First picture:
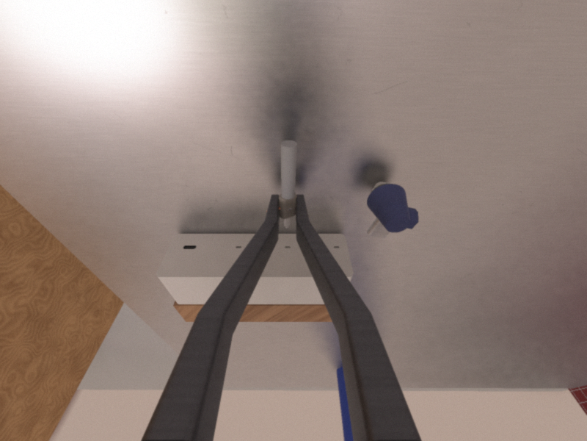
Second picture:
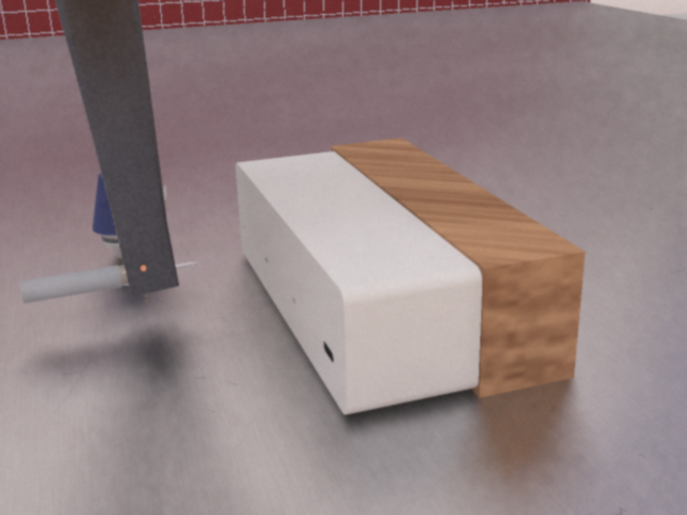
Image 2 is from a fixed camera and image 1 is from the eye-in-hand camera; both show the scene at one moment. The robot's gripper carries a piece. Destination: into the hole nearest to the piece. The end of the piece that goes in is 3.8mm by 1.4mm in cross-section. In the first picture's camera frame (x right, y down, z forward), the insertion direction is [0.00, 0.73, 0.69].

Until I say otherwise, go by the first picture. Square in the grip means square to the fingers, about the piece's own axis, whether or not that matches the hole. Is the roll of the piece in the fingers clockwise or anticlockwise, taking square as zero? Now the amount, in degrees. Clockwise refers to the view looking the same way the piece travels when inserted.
Can't tell exactly from this view: probably between 18° anticlockwise and 61° anticlockwise. I'd look again from closer, or from another side.
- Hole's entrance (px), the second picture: (266, 259)
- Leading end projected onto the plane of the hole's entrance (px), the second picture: (266, 253)
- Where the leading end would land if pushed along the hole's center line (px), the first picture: (287, 250)
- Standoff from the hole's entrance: 23.0 mm
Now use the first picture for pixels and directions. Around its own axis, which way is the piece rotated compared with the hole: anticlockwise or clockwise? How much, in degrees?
Can't tell exactly from this view: somewhere between 18° anticlockwise and 62° anticlockwise. A closer look or another angle would help.
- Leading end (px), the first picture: (287, 227)
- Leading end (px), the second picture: (198, 263)
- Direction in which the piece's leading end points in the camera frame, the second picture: [0.95, -0.16, 0.25]
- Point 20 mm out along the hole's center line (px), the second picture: (208, 268)
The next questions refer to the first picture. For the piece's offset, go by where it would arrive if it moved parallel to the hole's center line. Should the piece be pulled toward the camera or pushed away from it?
pushed
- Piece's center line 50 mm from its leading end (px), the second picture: (41, 289)
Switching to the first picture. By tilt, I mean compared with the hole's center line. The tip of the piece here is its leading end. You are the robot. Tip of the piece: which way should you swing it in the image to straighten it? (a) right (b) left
a
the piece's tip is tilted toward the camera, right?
yes
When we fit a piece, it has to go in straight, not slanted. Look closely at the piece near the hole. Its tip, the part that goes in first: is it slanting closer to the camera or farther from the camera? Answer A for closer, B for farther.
A
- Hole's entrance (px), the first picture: (287, 247)
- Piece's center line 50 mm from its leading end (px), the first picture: (288, 155)
